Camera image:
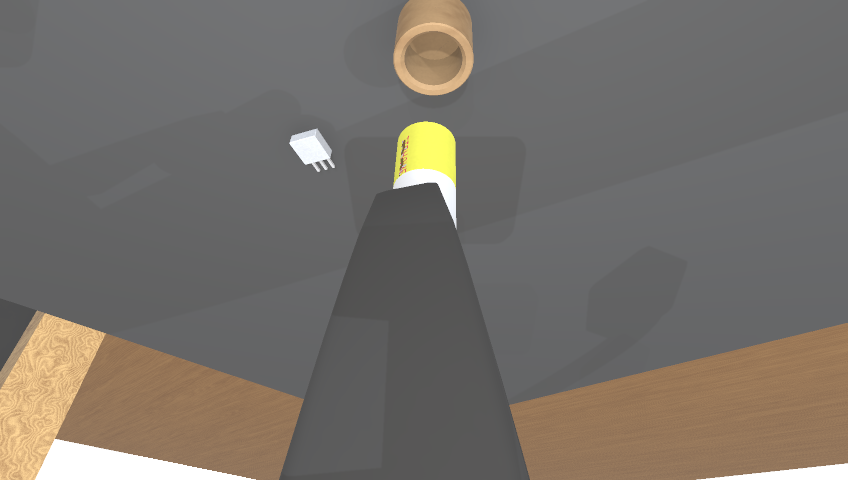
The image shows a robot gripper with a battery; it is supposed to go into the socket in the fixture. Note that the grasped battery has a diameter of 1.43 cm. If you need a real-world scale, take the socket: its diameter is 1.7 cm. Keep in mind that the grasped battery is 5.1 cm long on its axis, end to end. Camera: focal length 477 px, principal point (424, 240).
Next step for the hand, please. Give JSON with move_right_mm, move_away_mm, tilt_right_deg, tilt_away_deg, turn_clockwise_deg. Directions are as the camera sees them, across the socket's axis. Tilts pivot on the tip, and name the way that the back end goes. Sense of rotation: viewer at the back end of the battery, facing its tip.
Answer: {"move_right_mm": 0.8, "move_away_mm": -0.3, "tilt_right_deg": 0, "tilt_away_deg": 0, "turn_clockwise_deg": 0}
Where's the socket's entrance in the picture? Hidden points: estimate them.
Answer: (433, 62)
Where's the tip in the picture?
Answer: (426, 143)
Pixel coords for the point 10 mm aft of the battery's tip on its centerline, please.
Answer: (425, 172)
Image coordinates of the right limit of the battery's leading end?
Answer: (455, 145)
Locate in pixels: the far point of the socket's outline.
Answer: (432, 87)
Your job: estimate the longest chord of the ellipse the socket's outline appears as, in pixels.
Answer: 58 px
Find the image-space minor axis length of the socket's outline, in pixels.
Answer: 52 px
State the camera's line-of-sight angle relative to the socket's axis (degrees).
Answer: 32°
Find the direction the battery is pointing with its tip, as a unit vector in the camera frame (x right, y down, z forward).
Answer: [0.03, -0.79, 0.61]
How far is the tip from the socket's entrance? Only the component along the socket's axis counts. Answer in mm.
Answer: 35 mm
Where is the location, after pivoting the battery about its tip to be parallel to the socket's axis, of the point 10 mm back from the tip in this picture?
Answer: (425, 172)
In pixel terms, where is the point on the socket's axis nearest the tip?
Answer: (429, 143)
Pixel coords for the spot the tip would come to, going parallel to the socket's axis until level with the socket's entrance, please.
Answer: (430, 63)
